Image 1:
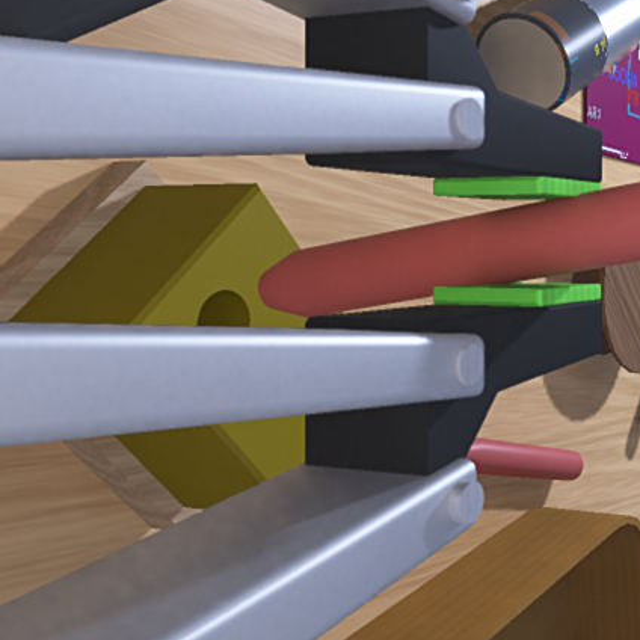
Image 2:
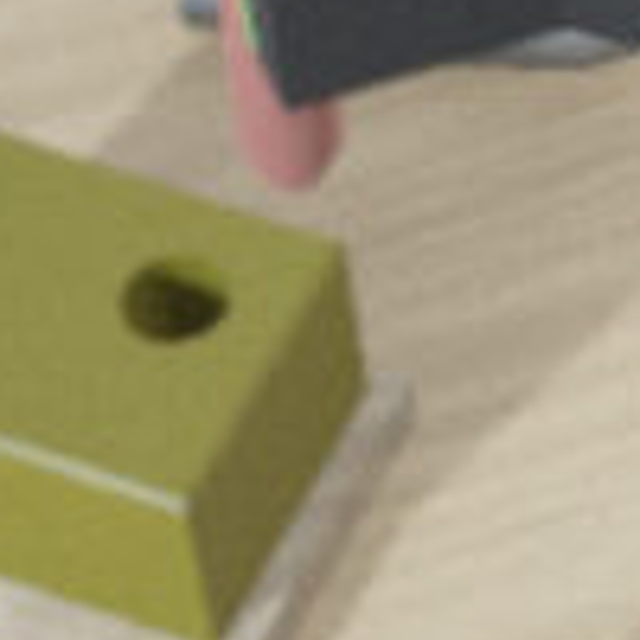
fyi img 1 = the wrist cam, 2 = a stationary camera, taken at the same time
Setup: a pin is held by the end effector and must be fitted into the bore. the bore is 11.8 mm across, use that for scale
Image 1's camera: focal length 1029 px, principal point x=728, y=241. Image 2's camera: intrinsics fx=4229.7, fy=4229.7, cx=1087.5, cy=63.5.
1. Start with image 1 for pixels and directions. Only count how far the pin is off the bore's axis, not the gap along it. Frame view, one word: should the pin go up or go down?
down
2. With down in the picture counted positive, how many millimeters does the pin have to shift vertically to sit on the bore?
6 mm
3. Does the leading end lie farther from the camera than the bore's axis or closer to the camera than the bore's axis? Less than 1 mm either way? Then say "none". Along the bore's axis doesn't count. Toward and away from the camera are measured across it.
closer
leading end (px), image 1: x=273, y=289
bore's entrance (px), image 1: x=224, y=323
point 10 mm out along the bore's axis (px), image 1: x=268, y=324
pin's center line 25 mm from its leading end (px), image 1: x=404, y=265
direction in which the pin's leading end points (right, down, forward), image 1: [-0.93, 0.16, 0.33]
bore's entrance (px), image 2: x=175, y=299
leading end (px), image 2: x=293, y=165
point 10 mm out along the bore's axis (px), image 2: x=163, y=243
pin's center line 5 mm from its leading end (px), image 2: x=291, y=141
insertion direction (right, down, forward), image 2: [-0.04, 0.63, 0.78]
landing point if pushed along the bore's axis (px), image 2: x=317, y=302
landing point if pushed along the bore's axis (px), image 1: x=159, y=287
